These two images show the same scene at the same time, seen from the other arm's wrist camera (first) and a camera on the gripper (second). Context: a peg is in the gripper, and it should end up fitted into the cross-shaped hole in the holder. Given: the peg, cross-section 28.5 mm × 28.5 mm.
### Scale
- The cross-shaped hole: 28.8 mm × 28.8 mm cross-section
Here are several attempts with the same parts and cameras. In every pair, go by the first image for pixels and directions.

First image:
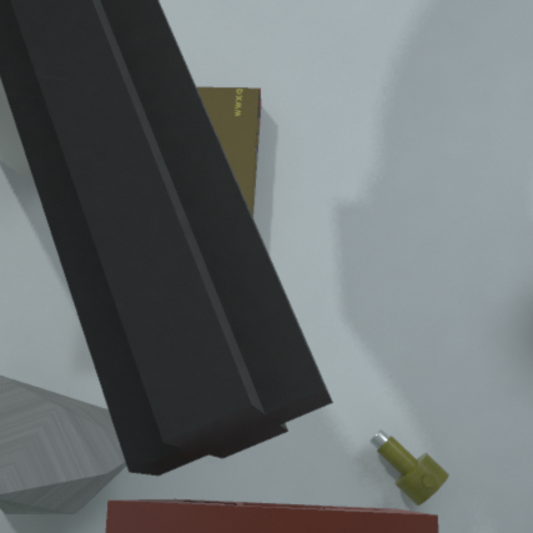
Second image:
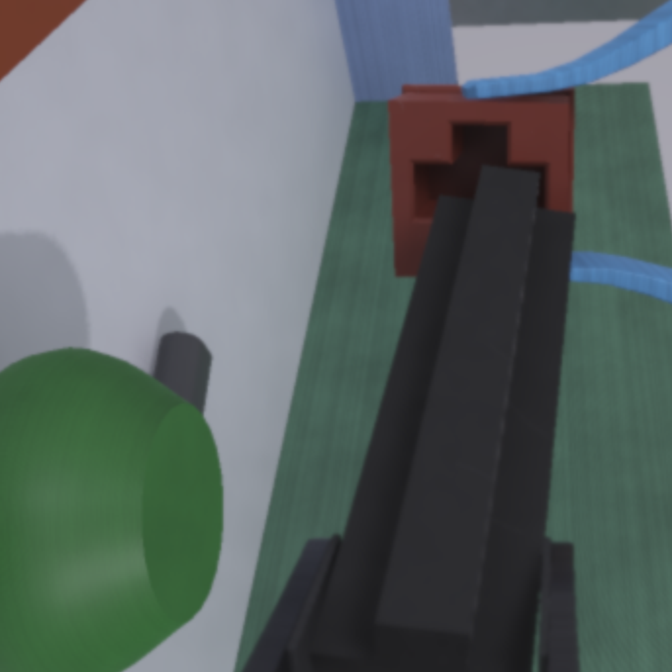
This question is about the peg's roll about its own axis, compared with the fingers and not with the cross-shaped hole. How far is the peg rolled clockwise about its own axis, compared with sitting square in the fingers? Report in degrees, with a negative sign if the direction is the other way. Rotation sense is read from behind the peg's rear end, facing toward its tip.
6
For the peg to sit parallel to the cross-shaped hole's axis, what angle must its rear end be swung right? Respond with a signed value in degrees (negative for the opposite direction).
23
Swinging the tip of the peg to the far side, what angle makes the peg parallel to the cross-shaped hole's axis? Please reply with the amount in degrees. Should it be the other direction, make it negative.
5
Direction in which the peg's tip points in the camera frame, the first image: [0.35, 0.90, -0.28]

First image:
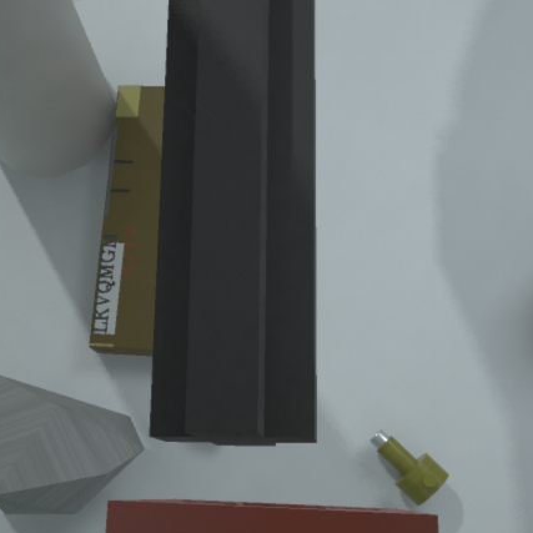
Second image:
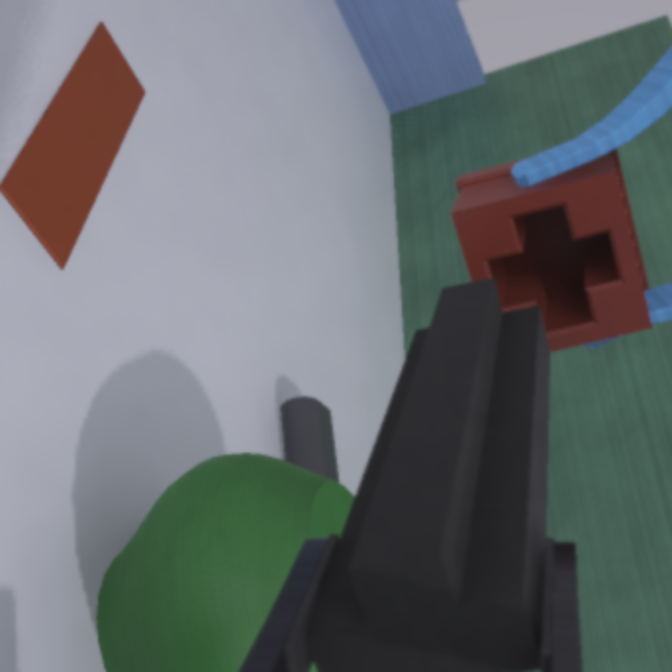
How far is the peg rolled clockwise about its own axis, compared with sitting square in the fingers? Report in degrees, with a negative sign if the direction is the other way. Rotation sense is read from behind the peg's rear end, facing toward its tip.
-13
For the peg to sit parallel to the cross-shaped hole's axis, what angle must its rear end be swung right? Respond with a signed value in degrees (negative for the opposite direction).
1
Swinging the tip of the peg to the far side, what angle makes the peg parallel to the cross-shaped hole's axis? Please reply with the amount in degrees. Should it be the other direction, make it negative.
0
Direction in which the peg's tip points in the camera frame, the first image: [-0.02, 0.98, -0.19]

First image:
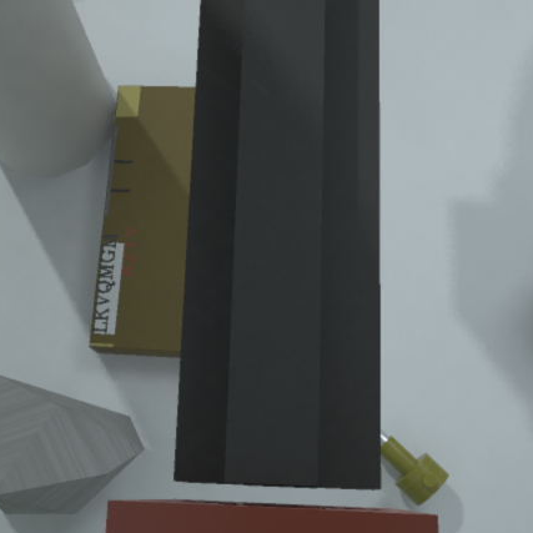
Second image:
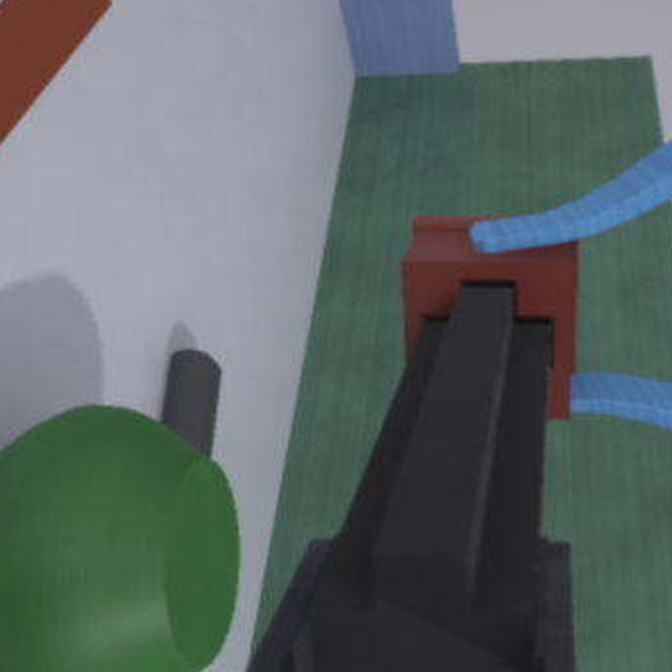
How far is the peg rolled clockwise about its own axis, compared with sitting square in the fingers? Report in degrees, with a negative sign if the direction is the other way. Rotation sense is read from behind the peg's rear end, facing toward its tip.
0
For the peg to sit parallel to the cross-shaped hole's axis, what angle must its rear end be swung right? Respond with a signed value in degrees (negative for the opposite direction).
0
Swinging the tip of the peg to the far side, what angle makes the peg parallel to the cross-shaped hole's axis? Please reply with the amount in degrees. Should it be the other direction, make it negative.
0
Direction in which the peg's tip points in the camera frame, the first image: [-0.04, 0.98, -0.19]

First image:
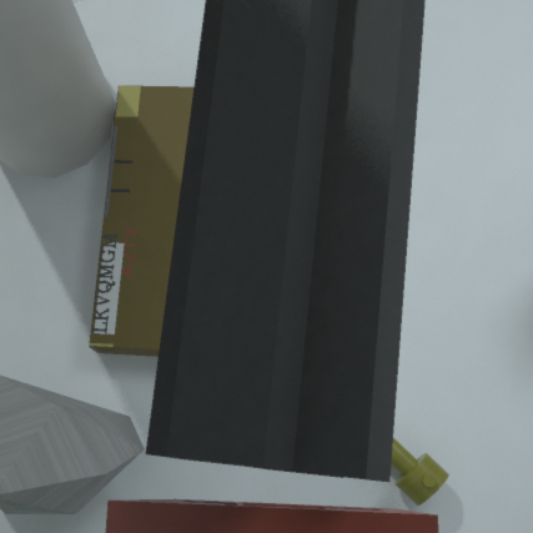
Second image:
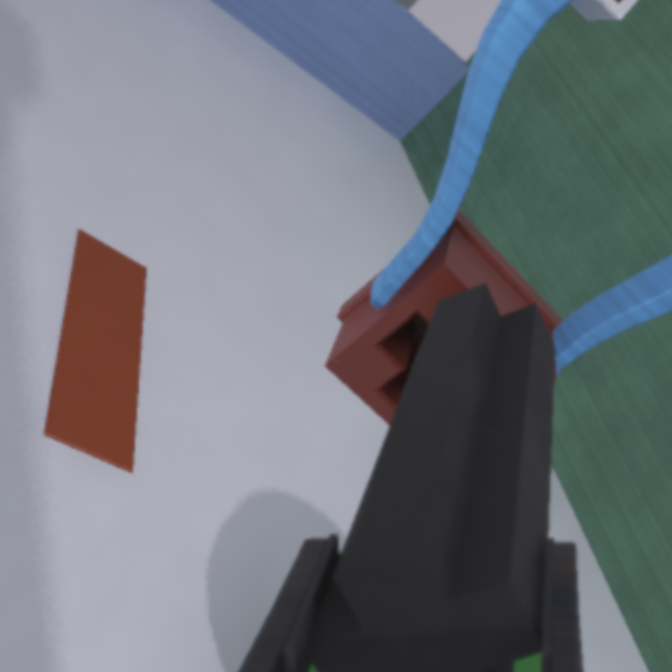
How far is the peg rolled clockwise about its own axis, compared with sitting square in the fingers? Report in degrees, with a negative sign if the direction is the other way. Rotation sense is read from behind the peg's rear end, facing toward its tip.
-23
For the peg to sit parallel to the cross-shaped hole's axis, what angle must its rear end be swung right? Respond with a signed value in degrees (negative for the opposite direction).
-4
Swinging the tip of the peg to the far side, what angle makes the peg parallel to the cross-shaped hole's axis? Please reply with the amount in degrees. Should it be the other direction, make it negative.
-2
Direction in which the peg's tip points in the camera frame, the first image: [-0.11, 0.98, -0.15]
